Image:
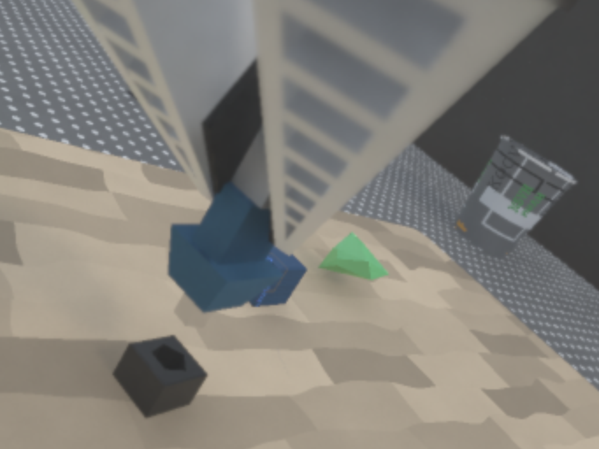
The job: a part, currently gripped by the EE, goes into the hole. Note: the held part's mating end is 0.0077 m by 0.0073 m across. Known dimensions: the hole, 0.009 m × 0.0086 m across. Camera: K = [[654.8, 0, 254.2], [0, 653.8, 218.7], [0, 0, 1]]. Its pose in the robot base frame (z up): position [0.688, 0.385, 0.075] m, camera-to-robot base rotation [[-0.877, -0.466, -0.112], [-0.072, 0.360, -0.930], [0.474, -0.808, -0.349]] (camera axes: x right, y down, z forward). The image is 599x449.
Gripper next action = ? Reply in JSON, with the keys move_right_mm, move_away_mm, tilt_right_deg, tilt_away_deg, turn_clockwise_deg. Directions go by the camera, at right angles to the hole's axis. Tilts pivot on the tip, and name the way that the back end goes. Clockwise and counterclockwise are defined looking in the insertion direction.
{"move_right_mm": 0.9, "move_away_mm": 1.2, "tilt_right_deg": 0, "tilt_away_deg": 0, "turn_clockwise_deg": 0}
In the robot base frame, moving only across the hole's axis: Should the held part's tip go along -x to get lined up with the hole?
Yes
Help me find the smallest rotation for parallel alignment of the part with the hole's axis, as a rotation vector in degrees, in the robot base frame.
[0, 0, 0]
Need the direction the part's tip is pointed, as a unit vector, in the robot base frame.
[0.00, -0.01, -1.00]
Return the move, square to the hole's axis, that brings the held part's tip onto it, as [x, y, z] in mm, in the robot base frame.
[-1.0, -1.1, 0.0]
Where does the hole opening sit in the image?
[170, 358]
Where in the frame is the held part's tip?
[189, 317]
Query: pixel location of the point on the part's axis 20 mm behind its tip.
[231, 246]
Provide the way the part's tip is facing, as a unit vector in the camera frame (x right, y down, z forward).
[-0.48, 0.80, 0.36]
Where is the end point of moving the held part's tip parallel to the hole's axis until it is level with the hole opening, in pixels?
[165, 358]
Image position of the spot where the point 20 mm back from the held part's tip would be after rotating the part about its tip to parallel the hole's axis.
[231, 245]
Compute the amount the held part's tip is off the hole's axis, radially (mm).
1.5 mm
